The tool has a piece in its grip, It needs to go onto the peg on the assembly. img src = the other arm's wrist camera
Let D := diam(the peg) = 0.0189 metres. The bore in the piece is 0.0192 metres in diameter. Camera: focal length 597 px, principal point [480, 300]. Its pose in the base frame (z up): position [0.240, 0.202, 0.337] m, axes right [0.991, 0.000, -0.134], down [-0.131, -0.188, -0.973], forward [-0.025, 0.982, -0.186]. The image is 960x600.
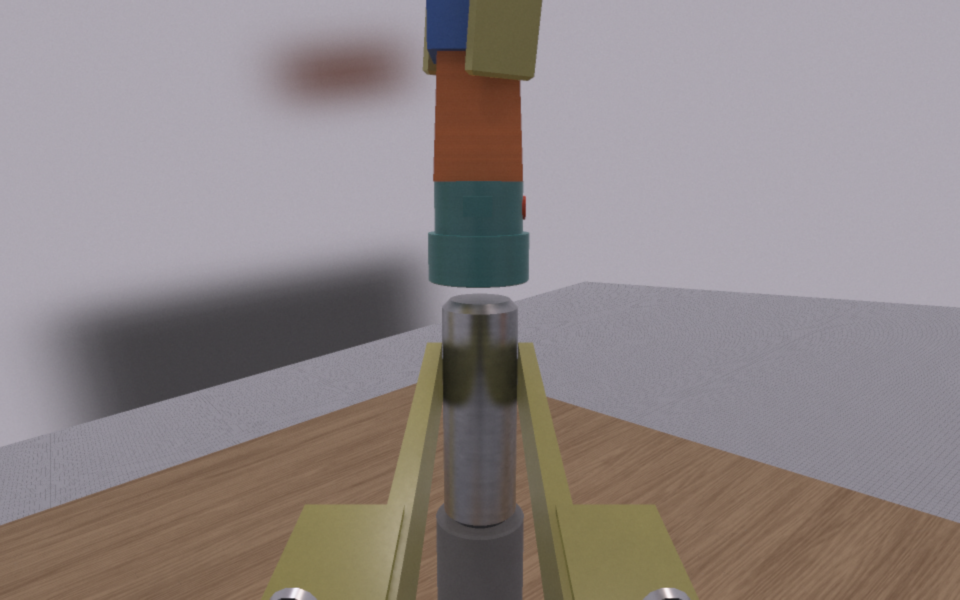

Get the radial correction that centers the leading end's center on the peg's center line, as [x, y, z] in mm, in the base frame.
[0.3, -3.6, 0.0]
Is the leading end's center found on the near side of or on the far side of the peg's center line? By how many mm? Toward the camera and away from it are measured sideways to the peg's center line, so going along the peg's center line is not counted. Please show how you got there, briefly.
Leading end at [478, 280], peg at [480, 298]
Gap along the axis ≈ 4.1 mm
Pushed straight on, it lands at [478, 296]
Its miss has a component of 2.5 px to the far side
Scale that way ≈ 0.71 px/mm
Offset = 2.5 / 0.71 = 3.5 mm
Final answer: 3.5 mm to the far side
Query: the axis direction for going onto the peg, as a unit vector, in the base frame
[-0.13, -0.01, -0.99]
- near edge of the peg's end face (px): [480, 304]
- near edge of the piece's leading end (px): [478, 288]
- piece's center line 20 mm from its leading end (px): [478, 199]
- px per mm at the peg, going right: 4.0
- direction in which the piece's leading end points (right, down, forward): [0.00, 0.98, 0.18]
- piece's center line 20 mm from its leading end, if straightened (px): [478, 199]
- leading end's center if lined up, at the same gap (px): [480, 282]
